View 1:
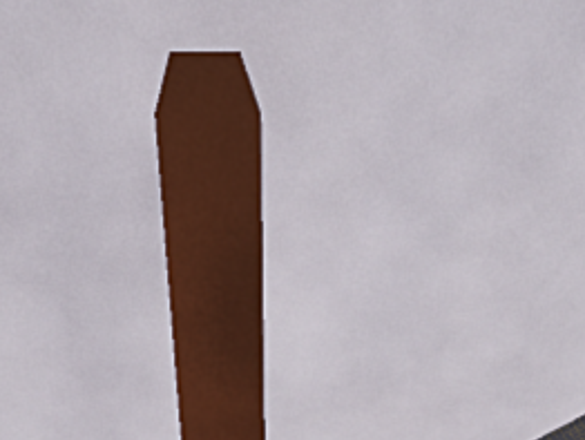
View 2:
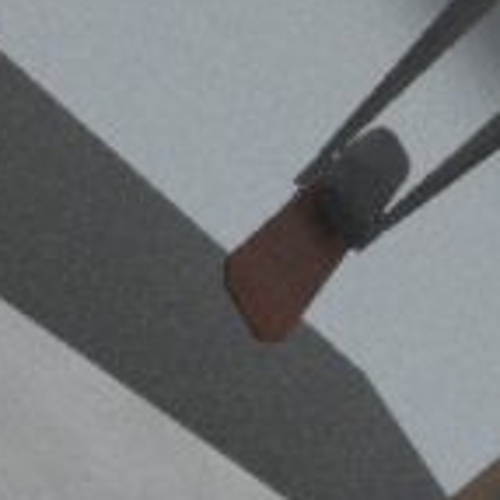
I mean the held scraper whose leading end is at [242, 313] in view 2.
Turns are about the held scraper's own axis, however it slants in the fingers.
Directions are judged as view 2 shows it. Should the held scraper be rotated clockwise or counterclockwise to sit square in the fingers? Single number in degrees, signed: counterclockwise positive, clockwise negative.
12

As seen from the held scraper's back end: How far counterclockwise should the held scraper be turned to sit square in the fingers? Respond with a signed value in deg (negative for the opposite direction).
-12

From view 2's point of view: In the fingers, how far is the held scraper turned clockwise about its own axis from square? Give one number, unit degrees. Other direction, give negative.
12
